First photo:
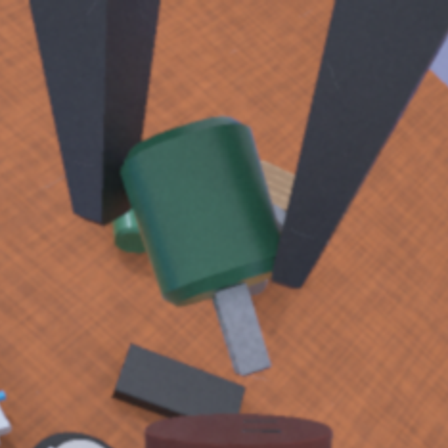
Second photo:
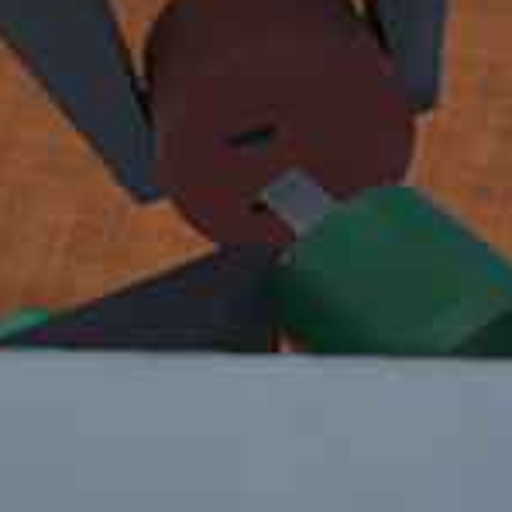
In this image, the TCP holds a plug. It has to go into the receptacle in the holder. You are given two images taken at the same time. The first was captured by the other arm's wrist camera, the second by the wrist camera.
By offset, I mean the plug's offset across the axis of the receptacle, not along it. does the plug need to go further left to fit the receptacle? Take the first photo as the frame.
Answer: no

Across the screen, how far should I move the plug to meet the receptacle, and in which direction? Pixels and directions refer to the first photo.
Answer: 2 mm to the right

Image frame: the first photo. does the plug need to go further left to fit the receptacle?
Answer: no

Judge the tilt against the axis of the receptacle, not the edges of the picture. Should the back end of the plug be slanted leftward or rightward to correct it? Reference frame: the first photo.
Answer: It should be slanted rightward.
